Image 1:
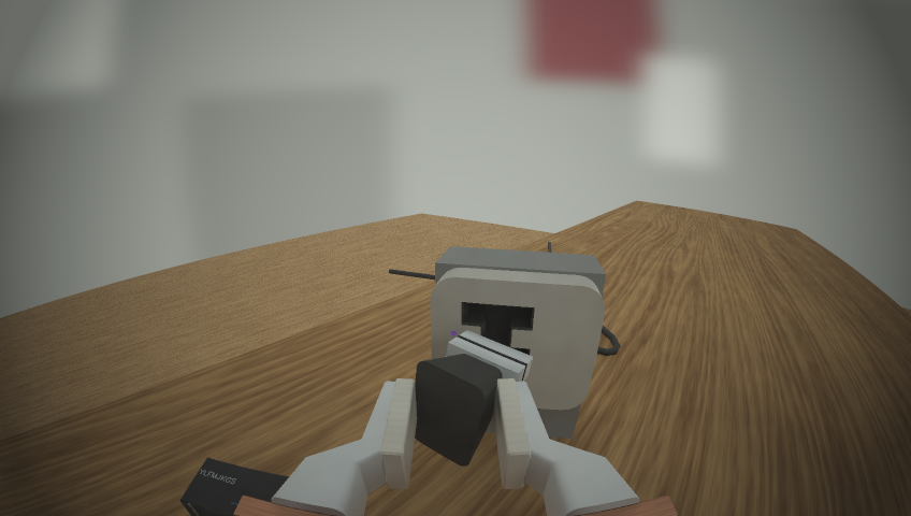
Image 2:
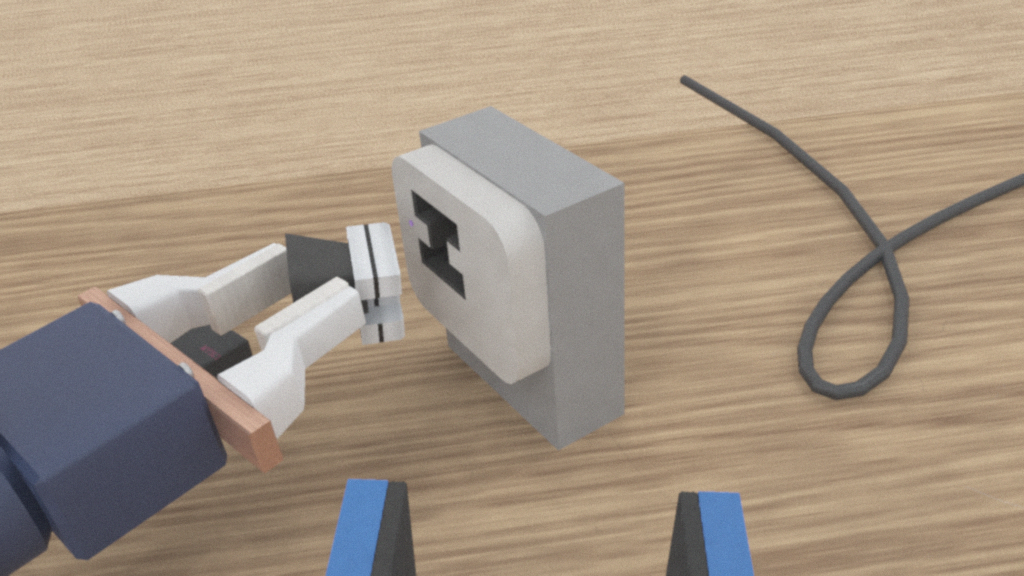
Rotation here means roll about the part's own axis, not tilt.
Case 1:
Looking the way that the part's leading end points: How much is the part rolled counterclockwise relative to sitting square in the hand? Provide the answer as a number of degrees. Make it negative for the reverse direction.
-9

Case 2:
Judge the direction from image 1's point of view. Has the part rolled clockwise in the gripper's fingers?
Yes

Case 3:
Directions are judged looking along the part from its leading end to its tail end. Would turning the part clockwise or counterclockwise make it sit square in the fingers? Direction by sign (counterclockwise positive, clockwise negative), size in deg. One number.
-9
